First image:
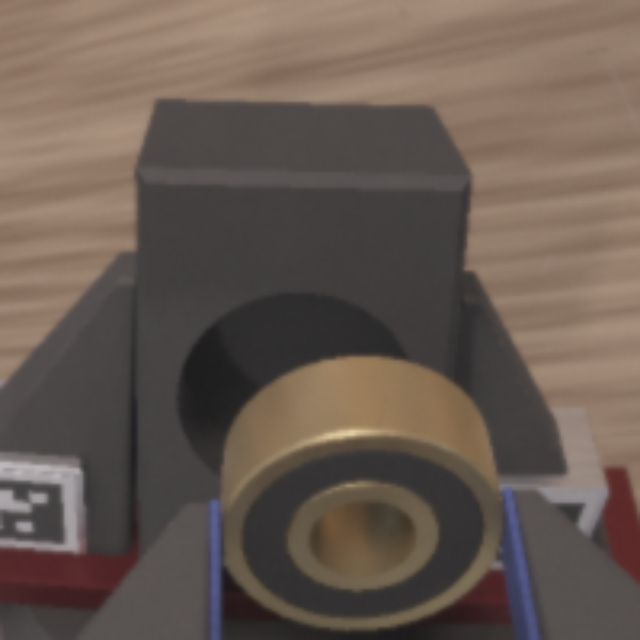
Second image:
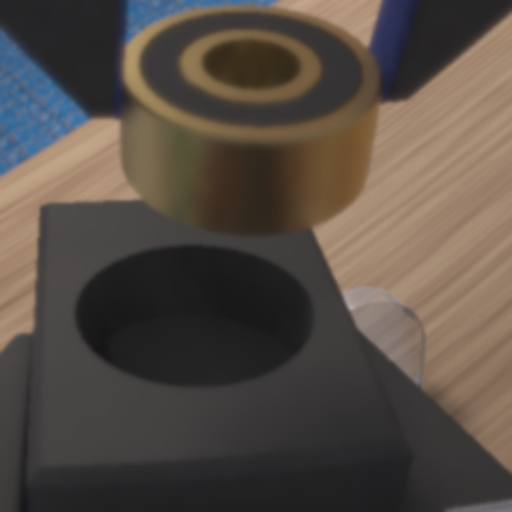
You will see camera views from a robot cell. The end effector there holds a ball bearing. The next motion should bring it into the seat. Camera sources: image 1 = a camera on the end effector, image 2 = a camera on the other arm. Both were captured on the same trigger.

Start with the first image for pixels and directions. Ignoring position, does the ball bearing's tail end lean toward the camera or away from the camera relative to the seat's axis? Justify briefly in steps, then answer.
Leading end at (357, 462)
10 mm back along its center line: (363, 541)
If it were straight, that would be at (366, 525)
The difference has a component of 16.4 px away from the camera
At about 9.86 px/mm, that's 16.4 / 9.86 = 1.7 mm
Its tail end leans asin(1.7 / 10) = 10° that way, so its leading end points toward the camera
So: Away
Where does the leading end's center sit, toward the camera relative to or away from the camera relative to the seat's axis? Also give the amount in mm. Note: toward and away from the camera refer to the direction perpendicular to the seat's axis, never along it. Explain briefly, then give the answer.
The first image: leading end at (357, 462), seat at (296, 400)
The second image: leading end at (245, 153), seat at (195, 308)
Let g be the gap along the axis, d the offset away from the first image's camera, and s the offset to the right in the first image
s ≈ 5.0 mm
In the first image it looks 5.9 mm out along the axis: 0.48 g + 0.88 d - 0.04 s = 5.9
In the second image it looks 14.6 mm out along the axis: 0.8 g - 0.57 d + 0.17 s = 14.6
Solving: g = 15.9 mm, d = -1.8 mm
So: Toward, 1.8 mm
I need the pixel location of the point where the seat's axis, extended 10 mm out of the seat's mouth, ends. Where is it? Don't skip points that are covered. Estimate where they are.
(300, 451)
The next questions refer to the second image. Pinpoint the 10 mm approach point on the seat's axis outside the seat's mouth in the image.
(197, 223)
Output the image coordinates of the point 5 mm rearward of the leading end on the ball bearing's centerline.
(248, 108)
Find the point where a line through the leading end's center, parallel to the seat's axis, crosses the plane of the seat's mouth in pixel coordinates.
(237, 291)
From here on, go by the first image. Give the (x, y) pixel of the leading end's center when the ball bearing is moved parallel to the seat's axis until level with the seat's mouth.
(344, 380)
